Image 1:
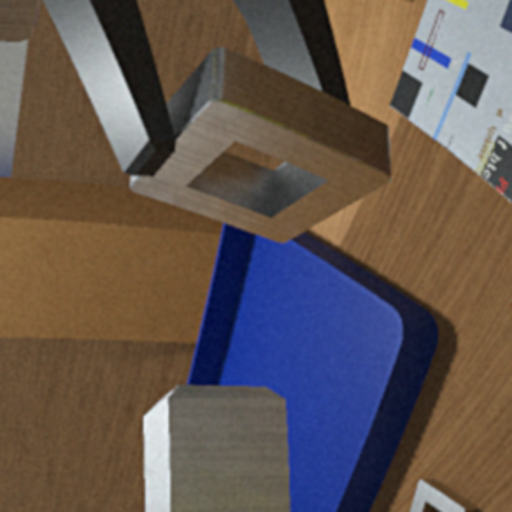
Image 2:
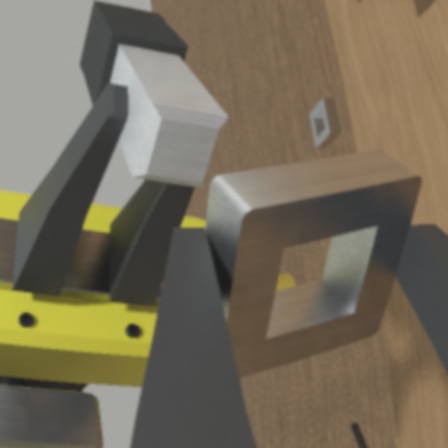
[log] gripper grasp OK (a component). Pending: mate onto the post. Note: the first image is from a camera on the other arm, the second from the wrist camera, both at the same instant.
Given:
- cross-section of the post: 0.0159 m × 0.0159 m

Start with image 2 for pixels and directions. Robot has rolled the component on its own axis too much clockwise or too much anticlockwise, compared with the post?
anticlockwise
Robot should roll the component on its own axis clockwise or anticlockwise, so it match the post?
clockwise
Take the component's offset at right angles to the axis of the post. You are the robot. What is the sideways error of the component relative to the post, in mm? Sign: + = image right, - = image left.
+10 mm
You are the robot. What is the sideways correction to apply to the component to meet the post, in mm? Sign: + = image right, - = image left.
-10 mm
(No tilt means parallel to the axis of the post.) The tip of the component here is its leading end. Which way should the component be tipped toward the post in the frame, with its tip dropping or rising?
dropping
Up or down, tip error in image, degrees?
Up 2°
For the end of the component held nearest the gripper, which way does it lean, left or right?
right
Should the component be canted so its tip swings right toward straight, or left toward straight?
Right
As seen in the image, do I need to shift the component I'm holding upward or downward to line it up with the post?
upward
